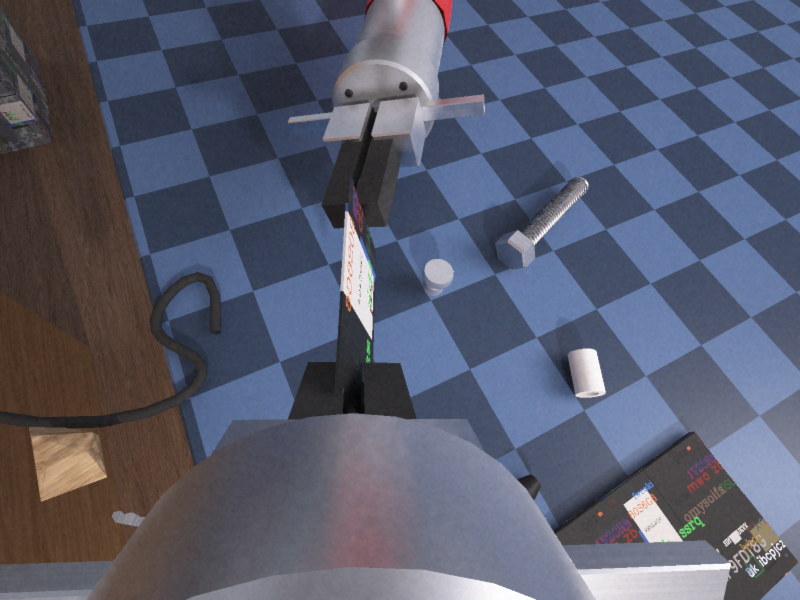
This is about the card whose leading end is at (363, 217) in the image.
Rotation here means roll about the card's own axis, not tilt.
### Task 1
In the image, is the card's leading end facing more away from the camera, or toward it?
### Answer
Away
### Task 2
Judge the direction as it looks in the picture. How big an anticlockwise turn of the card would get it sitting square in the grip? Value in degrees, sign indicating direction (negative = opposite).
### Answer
-13
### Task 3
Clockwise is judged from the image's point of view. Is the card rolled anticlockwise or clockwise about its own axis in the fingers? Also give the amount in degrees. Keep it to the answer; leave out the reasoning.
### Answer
13 degrees anticlockwise
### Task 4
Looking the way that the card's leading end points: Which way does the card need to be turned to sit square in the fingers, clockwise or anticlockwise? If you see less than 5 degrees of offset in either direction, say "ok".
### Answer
Clockwise
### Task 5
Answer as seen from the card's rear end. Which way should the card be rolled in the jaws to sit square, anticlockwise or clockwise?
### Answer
Clockwise
